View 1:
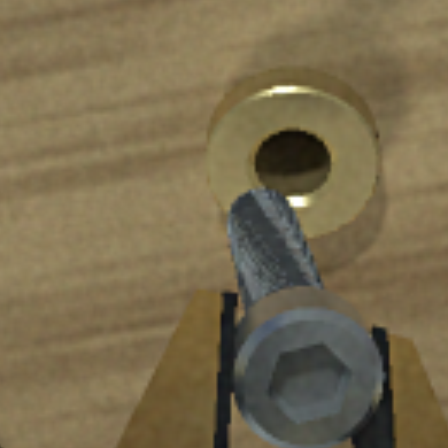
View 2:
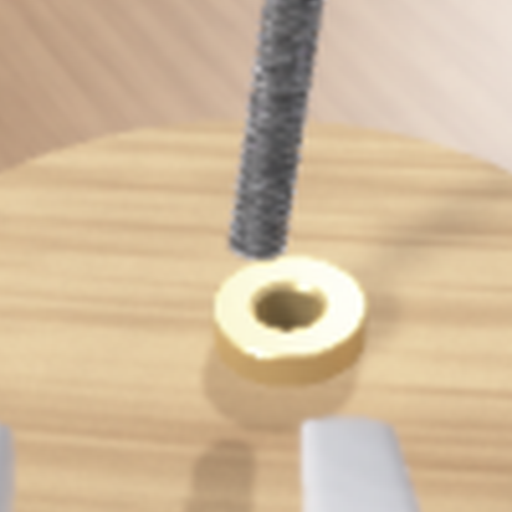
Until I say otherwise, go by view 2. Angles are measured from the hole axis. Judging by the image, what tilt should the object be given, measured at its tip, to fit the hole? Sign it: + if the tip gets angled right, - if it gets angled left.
10.6°

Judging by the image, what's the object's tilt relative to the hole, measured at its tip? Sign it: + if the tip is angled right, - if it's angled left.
-10.6°

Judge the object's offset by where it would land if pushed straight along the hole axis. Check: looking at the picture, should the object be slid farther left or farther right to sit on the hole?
Farther right

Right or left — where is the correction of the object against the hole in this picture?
Right

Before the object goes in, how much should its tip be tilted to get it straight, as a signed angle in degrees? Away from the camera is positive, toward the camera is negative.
+14.4°

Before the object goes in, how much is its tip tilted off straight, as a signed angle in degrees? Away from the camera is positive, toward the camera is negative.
-14.4°
